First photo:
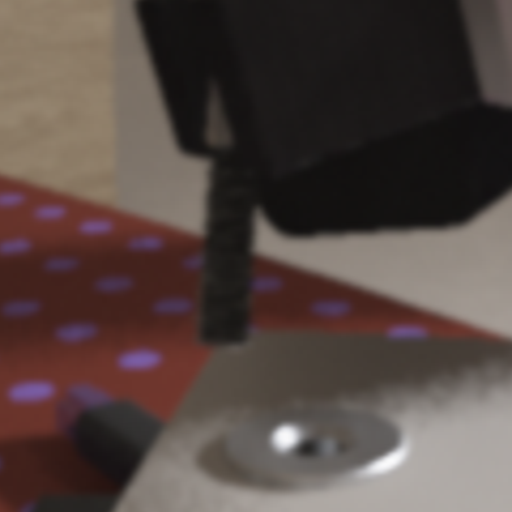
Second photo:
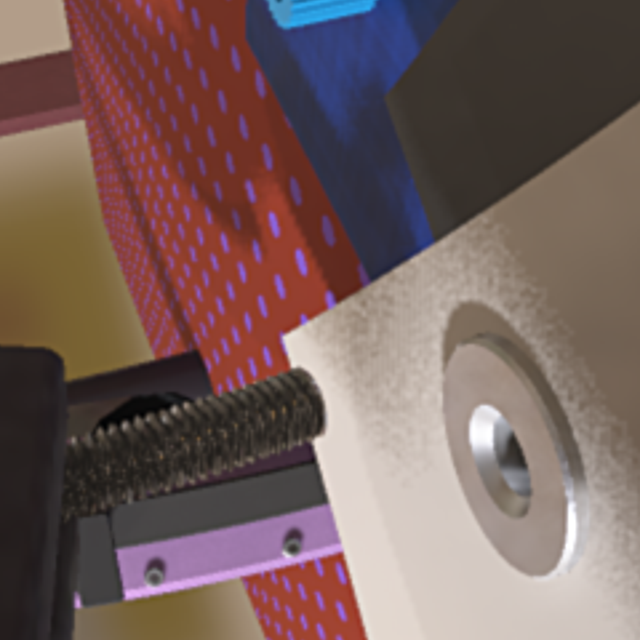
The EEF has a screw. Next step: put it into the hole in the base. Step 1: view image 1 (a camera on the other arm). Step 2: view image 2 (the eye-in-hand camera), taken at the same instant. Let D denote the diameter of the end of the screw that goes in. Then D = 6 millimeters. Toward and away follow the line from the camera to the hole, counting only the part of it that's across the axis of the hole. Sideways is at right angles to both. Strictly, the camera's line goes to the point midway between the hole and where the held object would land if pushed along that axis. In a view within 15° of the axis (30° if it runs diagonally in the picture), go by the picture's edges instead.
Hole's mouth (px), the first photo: (315, 439)
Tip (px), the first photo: (222, 343)
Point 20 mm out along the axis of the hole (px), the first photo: (314, 260)
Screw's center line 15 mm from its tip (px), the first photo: (231, 199)
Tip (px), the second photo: (310, 401)
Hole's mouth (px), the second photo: (499, 462)
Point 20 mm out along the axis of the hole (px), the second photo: (246, 550)
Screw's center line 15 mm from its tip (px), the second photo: (123, 463)
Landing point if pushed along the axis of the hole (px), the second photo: (449, 355)
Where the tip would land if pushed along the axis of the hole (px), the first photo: (226, 449)
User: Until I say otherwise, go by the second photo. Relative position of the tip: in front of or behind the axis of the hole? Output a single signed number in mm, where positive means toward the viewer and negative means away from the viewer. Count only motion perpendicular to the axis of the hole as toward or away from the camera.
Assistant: -3
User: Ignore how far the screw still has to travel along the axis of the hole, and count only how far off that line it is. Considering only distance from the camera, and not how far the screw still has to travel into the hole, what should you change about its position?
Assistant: Move it closer to the camera
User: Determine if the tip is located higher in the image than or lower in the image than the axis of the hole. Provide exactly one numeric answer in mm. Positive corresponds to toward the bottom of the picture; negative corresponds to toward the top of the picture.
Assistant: -9
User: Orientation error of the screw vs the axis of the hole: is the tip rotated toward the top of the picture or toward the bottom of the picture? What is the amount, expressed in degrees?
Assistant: Up, 4 degrees
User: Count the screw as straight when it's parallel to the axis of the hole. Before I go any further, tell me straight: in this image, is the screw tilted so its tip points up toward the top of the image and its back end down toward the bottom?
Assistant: Yes
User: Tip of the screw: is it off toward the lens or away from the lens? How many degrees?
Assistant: Away from the lens, 8°
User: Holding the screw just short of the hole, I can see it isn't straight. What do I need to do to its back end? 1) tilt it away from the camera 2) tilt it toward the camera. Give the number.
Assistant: 1
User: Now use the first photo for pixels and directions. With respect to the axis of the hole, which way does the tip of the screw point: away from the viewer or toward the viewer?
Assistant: Toward
